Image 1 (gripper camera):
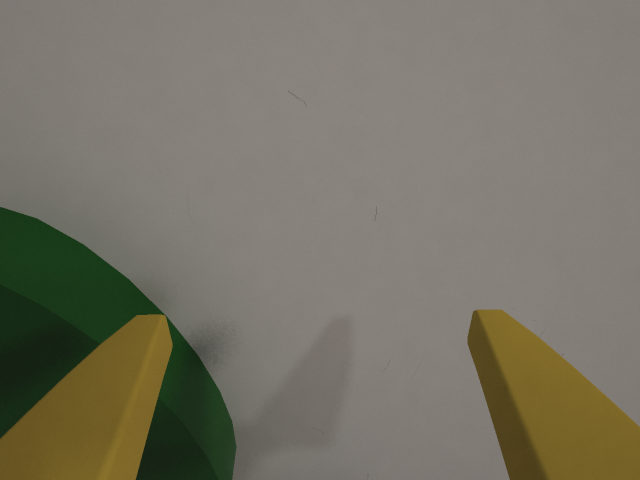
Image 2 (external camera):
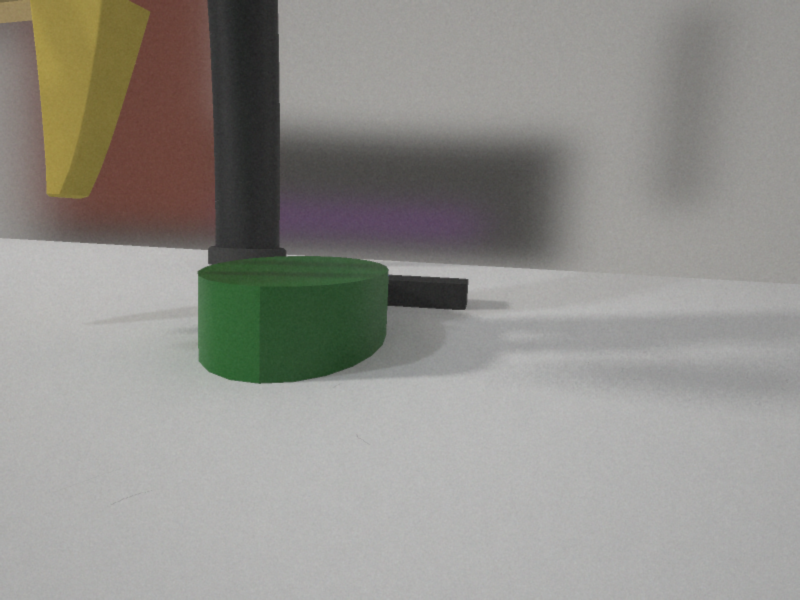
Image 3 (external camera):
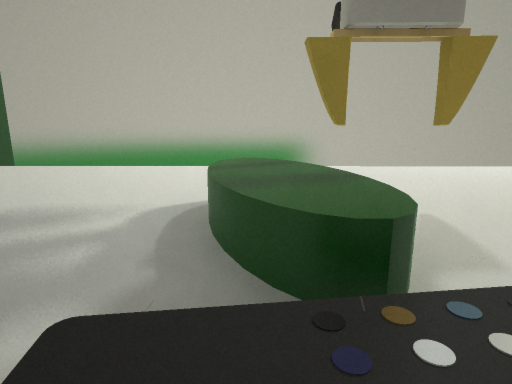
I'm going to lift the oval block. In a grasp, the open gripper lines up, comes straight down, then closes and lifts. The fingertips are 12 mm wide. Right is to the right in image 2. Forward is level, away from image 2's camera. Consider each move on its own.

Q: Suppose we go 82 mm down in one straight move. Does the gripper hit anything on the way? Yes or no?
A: Yes

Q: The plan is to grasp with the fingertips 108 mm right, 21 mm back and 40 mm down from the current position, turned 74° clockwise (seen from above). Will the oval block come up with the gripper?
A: No
